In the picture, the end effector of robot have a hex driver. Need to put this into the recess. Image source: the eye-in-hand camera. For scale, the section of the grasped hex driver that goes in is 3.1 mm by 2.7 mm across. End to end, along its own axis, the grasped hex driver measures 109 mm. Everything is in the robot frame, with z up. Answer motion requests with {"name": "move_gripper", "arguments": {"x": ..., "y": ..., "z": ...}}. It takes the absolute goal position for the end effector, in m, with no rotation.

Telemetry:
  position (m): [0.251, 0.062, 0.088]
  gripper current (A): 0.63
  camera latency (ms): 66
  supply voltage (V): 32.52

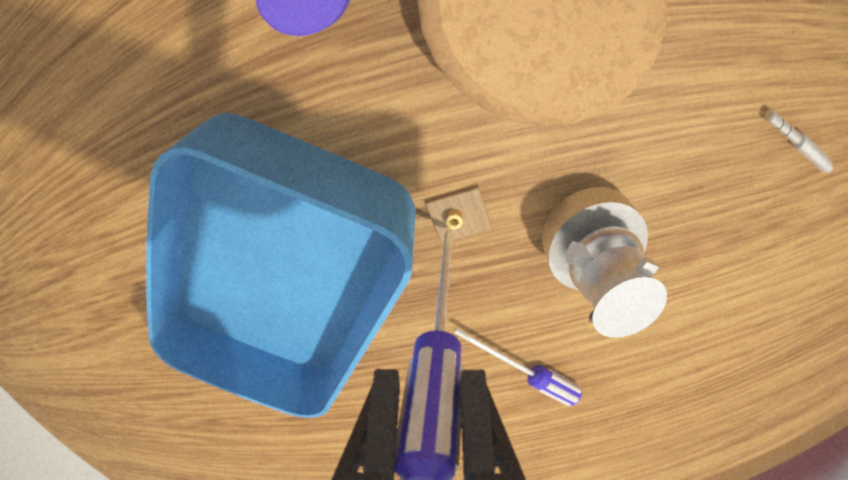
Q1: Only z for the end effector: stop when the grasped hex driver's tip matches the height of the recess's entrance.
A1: {"name": "move_gripper", "arguments": {"x": 0.251, "y": 0.062, "z": 0.088}}
